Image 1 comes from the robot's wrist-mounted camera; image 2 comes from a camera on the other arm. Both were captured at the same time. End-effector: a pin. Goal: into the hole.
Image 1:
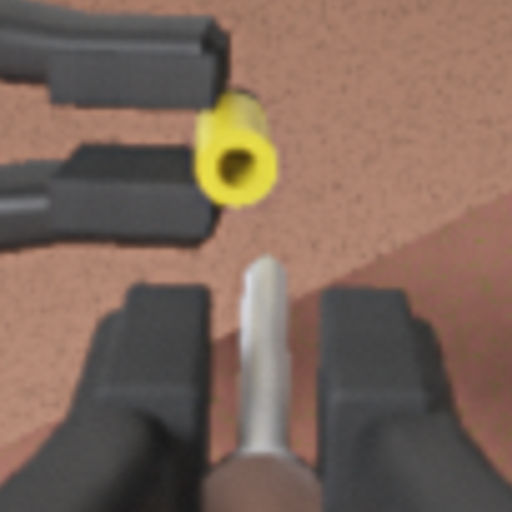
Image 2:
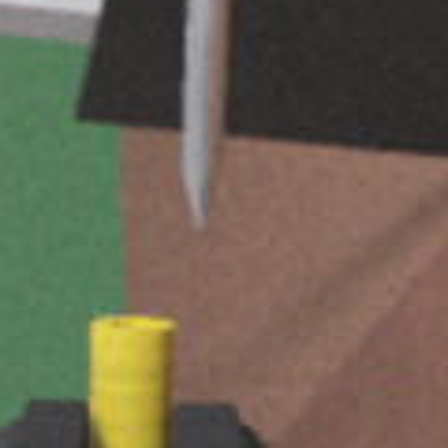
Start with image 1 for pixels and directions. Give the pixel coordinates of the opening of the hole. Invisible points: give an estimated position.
(237, 167)
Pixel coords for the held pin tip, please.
(267, 258)
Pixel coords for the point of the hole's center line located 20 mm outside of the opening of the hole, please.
(244, 222)
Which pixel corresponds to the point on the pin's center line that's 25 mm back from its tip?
(265, 352)
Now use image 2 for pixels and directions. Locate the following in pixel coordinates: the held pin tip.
(200, 229)
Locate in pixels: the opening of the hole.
(133, 323)
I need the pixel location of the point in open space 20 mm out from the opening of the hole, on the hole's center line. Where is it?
(137, 136)
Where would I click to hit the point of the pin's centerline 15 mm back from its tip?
(205, 91)
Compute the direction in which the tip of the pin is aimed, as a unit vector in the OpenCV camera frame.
[-0.03, 1.00, 0.08]
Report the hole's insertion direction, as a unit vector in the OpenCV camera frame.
[-0.02, 1.00, 0.02]
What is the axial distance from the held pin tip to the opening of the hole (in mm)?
10.1
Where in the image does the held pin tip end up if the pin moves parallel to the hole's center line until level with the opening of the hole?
(198, 321)
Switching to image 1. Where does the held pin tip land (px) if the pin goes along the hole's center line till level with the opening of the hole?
(262, 228)
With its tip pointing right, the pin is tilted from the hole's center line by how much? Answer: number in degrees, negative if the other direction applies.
+4
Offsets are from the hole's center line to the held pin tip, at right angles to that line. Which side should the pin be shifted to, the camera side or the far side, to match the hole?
The camera side, 7.5 mm.
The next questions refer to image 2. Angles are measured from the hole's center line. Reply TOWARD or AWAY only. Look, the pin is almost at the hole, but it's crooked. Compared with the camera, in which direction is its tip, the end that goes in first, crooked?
AWAY
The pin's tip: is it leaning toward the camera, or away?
away
